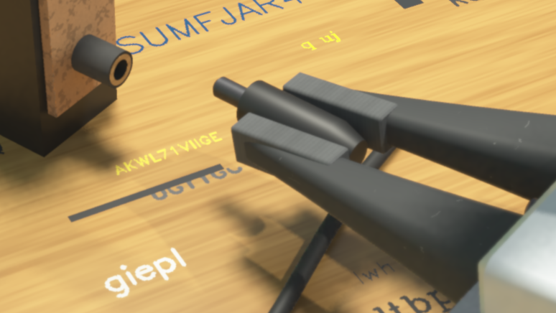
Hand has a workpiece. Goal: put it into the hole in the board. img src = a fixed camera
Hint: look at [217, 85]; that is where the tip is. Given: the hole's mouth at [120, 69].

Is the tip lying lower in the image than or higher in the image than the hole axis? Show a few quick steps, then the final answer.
Tip at [217, 85], hole at [120, 69]
Gap along the axis ≈ 26.7 mm
Pushed straight in, it lands at [131, 46]
Its miss has a component of 25.6 px up in the image
Scale that way ≈ 3.93 px/mm
Offset = 25.6 / 3.93 = 6.5 mm
=> higher

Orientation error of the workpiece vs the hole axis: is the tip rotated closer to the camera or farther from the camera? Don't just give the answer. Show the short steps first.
If it were straight, the workpiece would be seen about 63° from end-on
It's seen about 58° from end-on
Its rear end leans 63 - 58 = 5° closer to the camera, so its tip points farther from the camera
=> farther

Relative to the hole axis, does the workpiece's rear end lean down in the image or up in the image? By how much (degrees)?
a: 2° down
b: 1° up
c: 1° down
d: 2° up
a
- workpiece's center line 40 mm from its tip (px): [348, 151]
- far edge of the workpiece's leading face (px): [221, 87]
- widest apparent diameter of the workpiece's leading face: 16 px
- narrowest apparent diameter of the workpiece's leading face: 8 px
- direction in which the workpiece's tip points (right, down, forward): [-0.77, -0.42, 0.49]
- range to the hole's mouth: 34.6 cm
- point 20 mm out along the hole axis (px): [183, 99]
